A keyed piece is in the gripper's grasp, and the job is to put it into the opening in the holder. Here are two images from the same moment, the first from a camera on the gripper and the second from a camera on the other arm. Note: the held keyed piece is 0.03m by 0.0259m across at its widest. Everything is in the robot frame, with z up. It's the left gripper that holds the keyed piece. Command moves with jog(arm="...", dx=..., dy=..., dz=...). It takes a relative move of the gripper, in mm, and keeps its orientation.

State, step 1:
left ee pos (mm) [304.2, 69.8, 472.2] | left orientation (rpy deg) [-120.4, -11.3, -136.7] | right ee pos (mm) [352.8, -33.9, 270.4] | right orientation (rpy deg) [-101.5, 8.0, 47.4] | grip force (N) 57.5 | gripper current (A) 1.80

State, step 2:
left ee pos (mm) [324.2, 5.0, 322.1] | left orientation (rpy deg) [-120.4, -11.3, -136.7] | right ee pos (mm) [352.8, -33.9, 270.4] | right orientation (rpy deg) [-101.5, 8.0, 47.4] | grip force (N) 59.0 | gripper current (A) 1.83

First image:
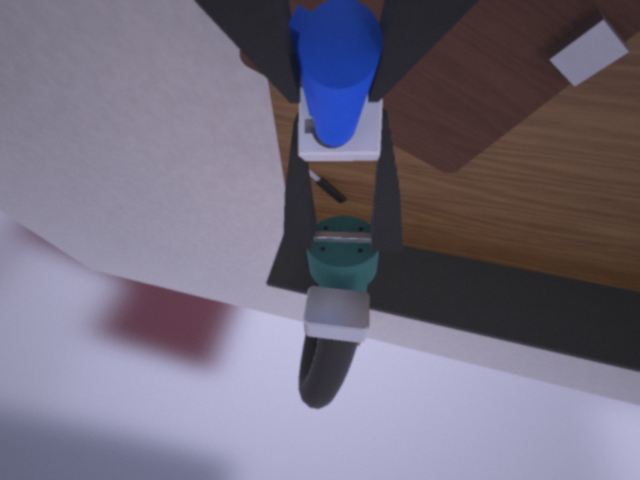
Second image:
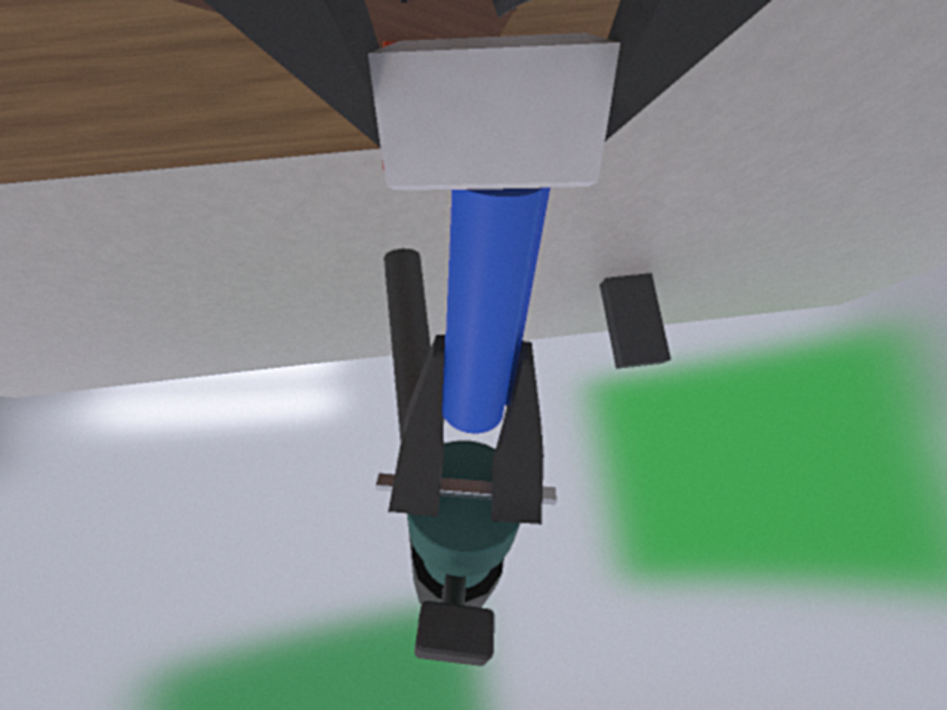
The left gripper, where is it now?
[324.2, 5.0, 322.1]

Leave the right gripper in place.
jog(arm="right", dx=0.0, dy=0.0, dz=0.0)
